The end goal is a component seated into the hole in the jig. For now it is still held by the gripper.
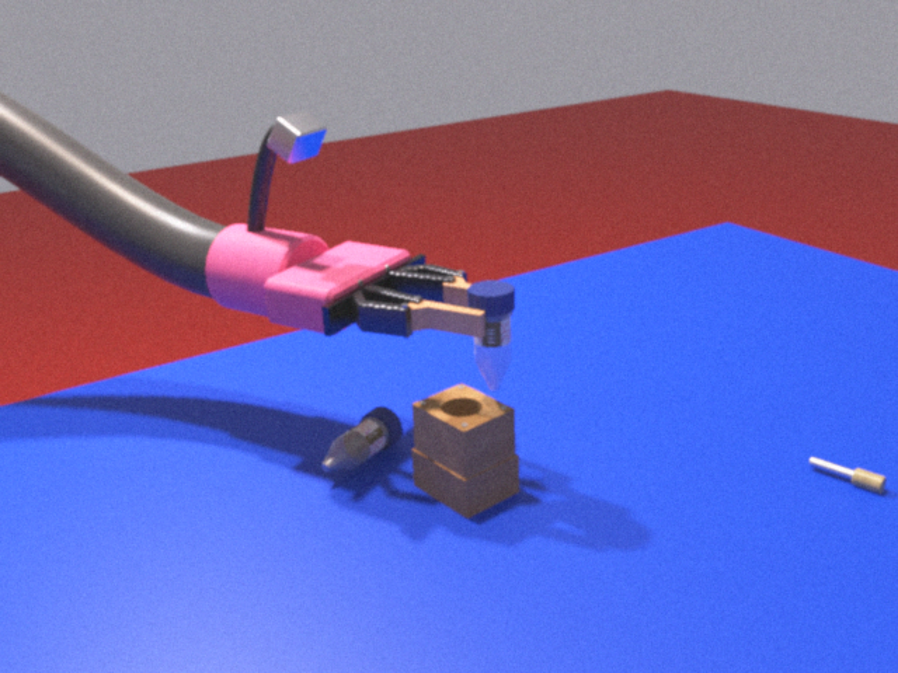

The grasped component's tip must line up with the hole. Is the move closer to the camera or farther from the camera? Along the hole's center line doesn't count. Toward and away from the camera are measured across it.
Closer

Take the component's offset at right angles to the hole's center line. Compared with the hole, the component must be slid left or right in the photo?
Left

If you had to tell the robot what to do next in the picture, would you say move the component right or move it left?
I'd say move it left.

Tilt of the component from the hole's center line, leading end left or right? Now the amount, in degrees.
0 deg

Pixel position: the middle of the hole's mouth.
[461, 407]

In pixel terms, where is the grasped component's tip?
[494, 388]

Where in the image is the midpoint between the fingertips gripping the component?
[497, 314]

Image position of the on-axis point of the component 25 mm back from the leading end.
[493, 356]

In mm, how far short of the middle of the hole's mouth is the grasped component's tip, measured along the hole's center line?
6.8 mm

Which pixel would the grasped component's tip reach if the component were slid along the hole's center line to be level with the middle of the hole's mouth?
[494, 397]

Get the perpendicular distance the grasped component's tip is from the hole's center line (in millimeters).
26.6
